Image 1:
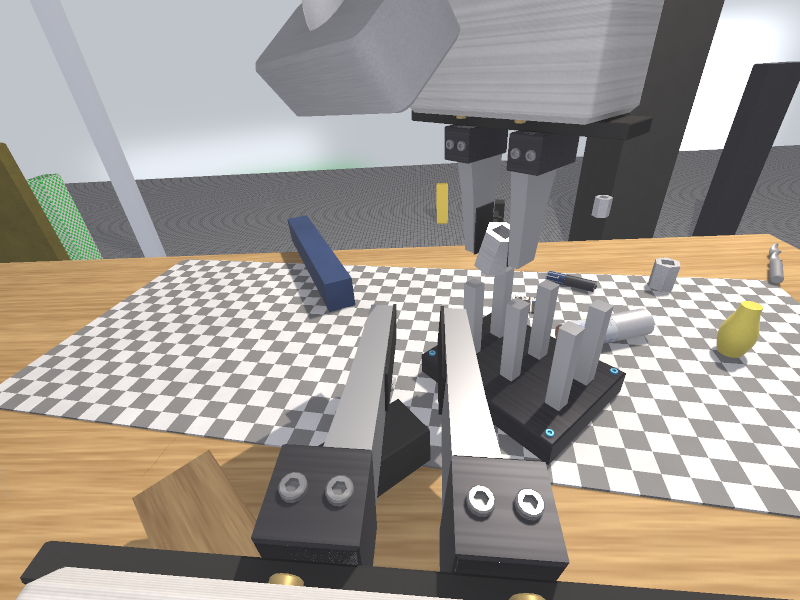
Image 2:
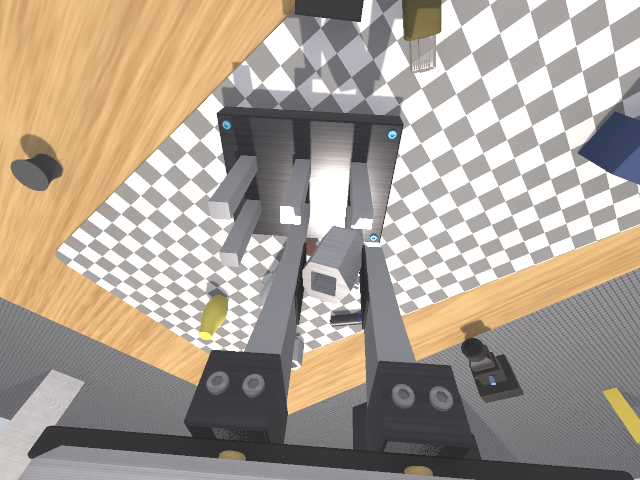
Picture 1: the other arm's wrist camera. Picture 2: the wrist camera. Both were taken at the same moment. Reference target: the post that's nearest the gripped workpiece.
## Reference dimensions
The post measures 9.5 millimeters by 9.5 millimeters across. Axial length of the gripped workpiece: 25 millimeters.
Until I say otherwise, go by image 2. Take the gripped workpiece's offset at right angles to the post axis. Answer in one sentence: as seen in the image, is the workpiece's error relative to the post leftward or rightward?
Its error is leftward.
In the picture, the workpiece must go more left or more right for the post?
More right
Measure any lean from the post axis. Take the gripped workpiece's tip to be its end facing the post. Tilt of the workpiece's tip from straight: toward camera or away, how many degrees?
Away, 2.5°
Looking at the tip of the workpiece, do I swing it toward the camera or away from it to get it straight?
Toward
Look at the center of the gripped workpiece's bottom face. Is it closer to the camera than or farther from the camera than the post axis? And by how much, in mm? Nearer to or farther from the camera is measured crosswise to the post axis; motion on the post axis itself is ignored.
Farther, 3.2 mm
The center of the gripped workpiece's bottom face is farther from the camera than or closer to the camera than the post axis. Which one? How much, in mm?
Farther, 3.2 mm
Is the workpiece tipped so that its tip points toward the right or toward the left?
Its tip points toward the right.
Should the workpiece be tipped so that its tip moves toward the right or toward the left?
Its tip should move toward the left.
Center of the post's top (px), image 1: (474, 283)
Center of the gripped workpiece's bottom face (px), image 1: (490, 265)
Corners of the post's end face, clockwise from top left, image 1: (463, 283), (473, 278), (485, 283), (475, 288)
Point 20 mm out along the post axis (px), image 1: (475, 254)
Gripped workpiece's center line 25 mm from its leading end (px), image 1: (503, 232)
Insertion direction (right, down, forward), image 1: [0.06, 0.85, 0.53]
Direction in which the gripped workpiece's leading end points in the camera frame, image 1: [-0.13, 0.69, 0.71]
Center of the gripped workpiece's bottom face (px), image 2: (344, 245)
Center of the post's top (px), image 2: (362, 220)
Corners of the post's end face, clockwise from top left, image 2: (352, 210), (374, 212), (371, 229), (350, 228)
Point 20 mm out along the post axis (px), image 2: (364, 247)
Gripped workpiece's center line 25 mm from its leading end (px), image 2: (323, 283)
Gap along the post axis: 13.9 mm
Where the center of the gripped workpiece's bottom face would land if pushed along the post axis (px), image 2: (344, 226)
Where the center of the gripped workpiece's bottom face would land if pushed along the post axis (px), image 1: (488, 285)
